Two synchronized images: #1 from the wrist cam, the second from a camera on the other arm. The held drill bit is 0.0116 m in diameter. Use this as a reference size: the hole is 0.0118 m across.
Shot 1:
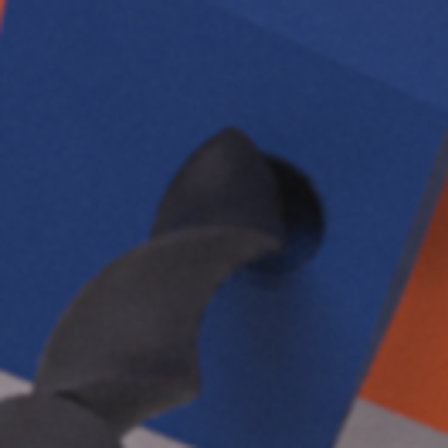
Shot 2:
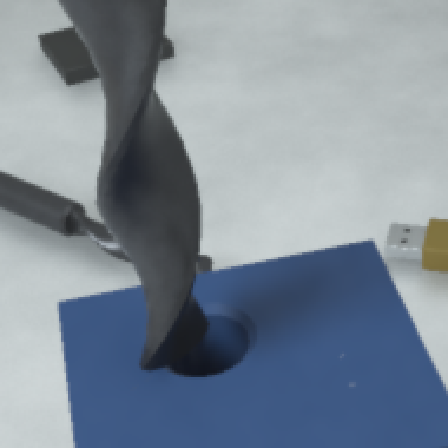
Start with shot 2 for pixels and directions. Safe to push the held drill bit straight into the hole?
Not yet. Move the held drill bit 3.7 mm to the right and 1.8 mm away from the viewer. Then push it straight in.
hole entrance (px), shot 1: (261,221)
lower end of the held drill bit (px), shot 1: (250,186)
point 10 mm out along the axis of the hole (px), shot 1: (233,263)
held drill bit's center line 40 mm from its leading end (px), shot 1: (114,380)
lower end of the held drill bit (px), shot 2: (175,343)
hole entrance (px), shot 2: (203,338)
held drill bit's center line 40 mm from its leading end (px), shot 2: (123,65)
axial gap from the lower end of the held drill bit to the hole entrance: 1.8 mm
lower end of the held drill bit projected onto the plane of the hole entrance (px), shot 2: (177,353)
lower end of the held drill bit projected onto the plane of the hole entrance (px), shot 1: (255,179)
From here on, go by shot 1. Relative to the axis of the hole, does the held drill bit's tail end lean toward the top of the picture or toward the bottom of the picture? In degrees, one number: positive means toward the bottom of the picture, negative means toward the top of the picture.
0
